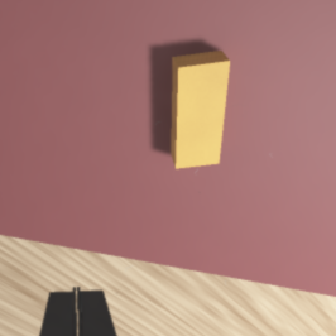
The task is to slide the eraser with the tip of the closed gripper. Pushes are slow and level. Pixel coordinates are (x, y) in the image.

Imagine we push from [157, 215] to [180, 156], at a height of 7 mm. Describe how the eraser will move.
It slides along with almost no turn.
